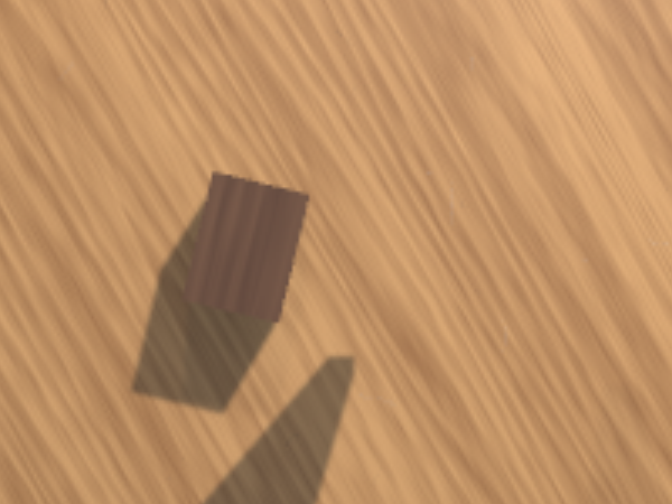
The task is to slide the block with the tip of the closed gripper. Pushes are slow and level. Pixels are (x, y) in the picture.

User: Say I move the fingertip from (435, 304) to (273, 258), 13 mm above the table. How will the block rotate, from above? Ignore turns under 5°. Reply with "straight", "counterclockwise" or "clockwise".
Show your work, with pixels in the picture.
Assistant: In the picture, it goes mostly left.
The center of mass is at (246, 249).
The push's line passes through the center of mass.
Pushing left, through the center of mass, slides it with almost no turn.
Answer: straight
